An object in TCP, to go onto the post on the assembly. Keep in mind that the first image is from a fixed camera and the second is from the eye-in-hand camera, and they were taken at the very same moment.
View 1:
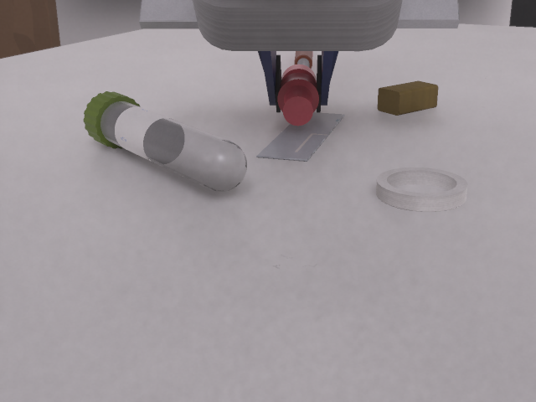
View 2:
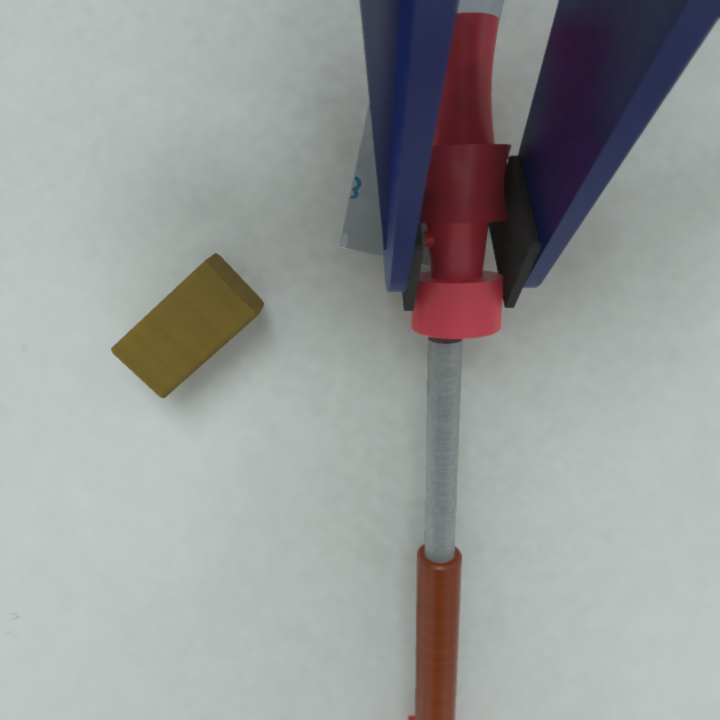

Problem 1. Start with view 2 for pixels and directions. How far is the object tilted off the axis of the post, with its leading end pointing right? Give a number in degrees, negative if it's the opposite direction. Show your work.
Leading end at [455, 327]
50 mm back along its center line: [459, 64]
If it were straight, that would be at [464, 63]
The difference has a component of 4.6 px left
At about 5.54 px/mm, that's 4.6 / 5.54 = 0.8 mm
Its tail end leans asin(0.8 / 50) = 1° that way, so its leading end points right
So: +1
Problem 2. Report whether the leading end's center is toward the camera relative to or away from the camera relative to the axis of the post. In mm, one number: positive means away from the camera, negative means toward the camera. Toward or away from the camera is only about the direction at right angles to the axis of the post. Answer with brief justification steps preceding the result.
Leading end at [455, 327], post at [445, 338]
Gap along the axis ≈ 2.6 mm
Pushed straight on, it lands at [455, 339]
Its miss has a component of 0.9 px toward the camera
Scale that way ≈ 1.35 px/mm
Offset = 0.9 / 1.35 = 0.7 mm
So: -0.7
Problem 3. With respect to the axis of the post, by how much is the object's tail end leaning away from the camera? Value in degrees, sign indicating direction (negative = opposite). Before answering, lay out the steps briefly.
Leading end at [455, 327]
50 mm back along its center line: [459, 64]
If it were straight, that would be at [464, 63]
The difference has a component of 1.5 px away from the camera
At about 0.92 px/mm, that's 1.5 / 0.92 = 1.6 mm
Its tail end leans asin(1.6 / 50) = 2° that way, so its leading end points toward the camera
So: +2
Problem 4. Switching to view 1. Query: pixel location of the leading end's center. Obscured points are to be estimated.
[298, 81]
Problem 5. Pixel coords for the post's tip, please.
[302, 82]
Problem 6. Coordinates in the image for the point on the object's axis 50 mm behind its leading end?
[298, 107]
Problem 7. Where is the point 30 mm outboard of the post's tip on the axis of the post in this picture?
[301, 95]
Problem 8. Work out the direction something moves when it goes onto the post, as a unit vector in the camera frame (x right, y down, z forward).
[0.06, -0.36, 0.93]
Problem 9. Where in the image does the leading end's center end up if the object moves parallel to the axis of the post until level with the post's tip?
[298, 80]
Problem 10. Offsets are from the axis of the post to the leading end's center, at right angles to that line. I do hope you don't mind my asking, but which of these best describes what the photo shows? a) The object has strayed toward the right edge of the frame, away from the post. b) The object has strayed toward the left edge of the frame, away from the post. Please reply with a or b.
b
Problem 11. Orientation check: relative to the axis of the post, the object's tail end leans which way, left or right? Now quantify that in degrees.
right, 1°
